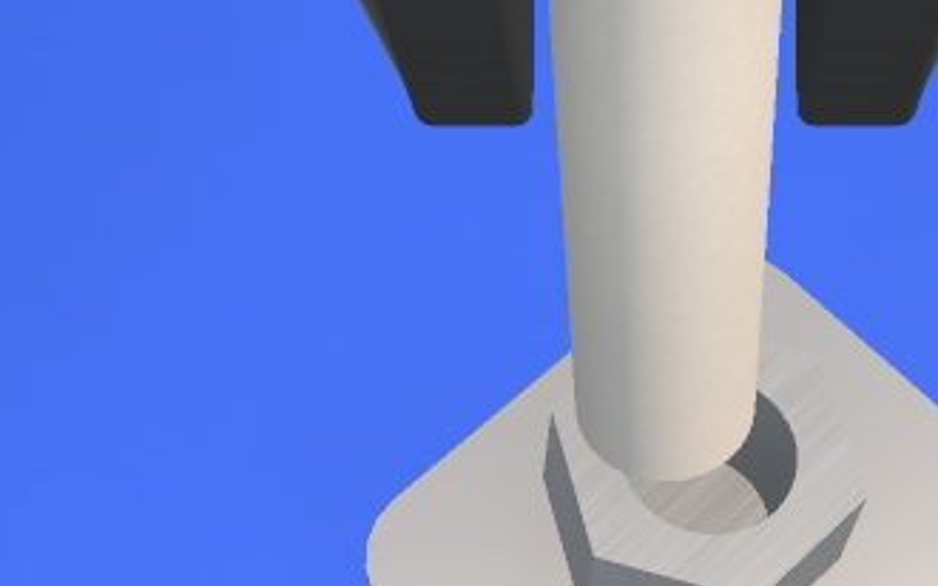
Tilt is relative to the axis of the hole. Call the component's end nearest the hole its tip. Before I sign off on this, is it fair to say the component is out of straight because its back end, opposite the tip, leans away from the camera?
Yes
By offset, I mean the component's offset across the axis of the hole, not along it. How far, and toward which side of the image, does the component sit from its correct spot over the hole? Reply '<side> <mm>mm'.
left 3.6mm
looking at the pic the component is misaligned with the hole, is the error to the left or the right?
to the left
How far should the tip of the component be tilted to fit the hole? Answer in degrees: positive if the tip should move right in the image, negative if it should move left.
-7°
